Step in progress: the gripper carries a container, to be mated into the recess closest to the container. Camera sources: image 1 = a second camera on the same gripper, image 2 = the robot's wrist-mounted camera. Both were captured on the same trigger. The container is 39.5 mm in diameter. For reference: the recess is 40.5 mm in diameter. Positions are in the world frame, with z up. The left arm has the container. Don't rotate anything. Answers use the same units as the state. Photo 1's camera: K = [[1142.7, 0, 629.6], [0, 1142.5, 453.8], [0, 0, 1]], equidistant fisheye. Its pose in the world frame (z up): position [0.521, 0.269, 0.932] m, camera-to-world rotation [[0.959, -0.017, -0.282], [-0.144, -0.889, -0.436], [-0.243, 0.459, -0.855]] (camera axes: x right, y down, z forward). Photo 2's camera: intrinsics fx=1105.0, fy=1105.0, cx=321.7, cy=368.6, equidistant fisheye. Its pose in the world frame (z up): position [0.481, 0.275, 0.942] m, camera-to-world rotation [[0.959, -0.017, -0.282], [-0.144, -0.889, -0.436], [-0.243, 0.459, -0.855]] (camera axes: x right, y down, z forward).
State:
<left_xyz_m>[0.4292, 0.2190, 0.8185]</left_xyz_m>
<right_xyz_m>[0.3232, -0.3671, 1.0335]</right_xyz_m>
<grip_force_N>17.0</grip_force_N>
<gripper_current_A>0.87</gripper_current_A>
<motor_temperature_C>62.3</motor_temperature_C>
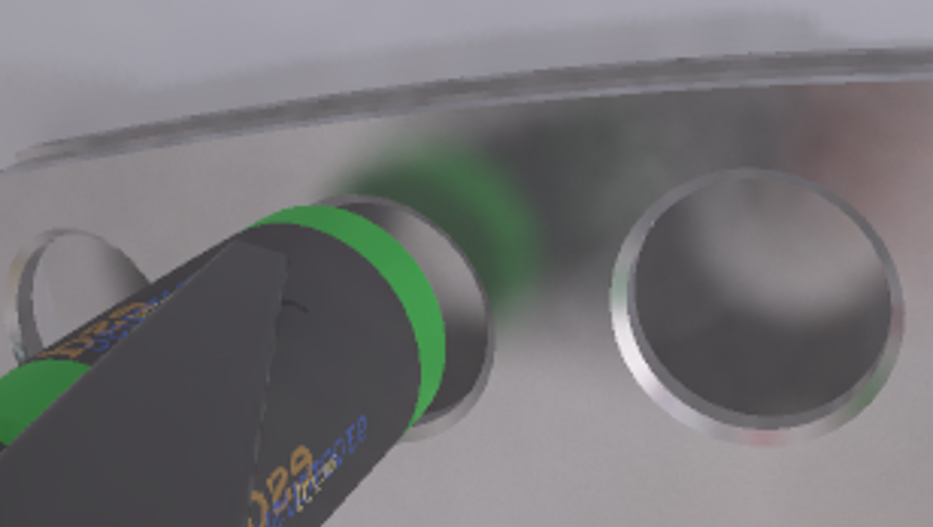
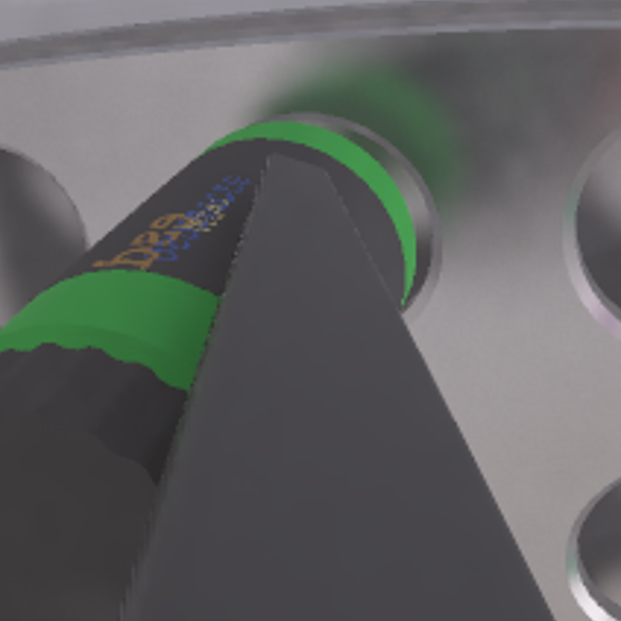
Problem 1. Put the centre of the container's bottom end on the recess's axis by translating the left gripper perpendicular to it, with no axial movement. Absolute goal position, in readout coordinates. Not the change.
[0.4281, 0.2141, 0.8185]
